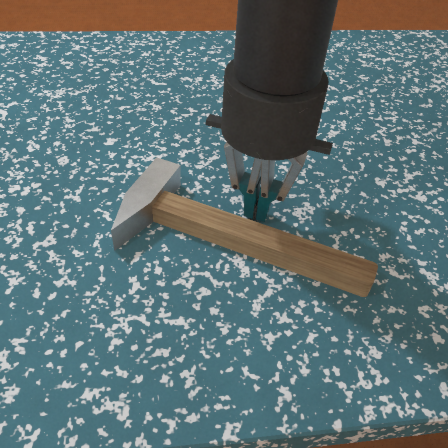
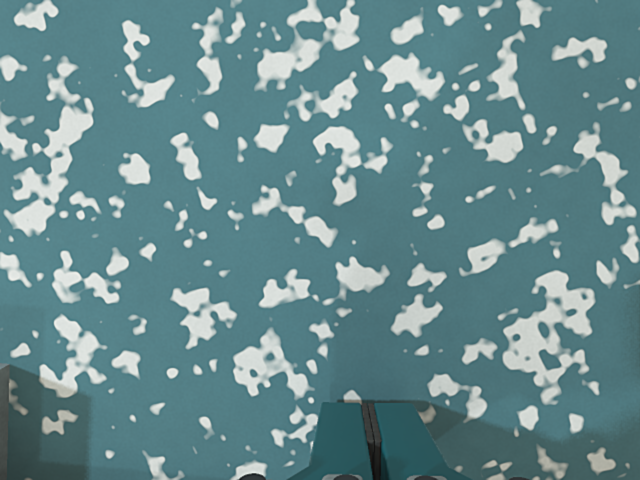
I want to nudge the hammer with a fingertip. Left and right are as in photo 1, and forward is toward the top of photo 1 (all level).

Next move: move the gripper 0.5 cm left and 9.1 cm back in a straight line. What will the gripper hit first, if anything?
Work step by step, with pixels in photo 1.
Path of the gripper's tip: (256, 213) to (255, 288)
Height above the table: 0.5 cm to 0.5 cm
After 1.8 cm, a finger hits the hammer at (244, 217).
Answer: The hammer
